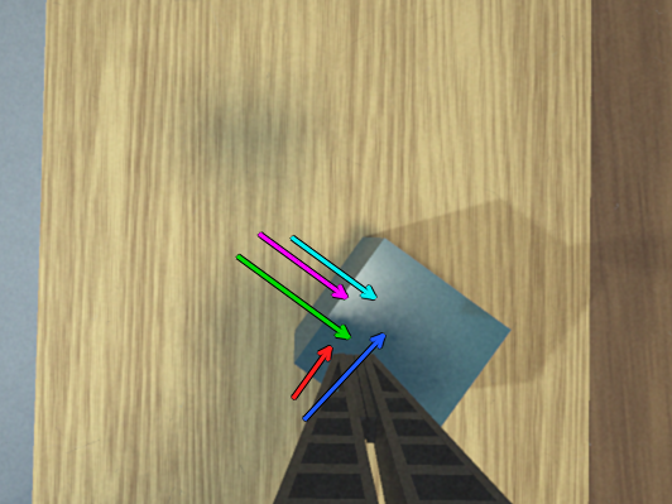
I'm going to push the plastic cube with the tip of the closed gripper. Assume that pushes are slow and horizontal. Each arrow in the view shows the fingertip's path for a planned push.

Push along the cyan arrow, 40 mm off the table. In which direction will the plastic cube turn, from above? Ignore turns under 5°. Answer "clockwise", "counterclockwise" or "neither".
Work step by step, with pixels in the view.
The push goes from (292, 238) to (373, 297).
In the view, it goes mostly right.
The center of mass is at (386, 330). Projected to the push's height, it's at (391, 335).
The push's line passes above the center of mass.
Pushing right, above the center of mass, turns it clockwise.
Answer: clockwise
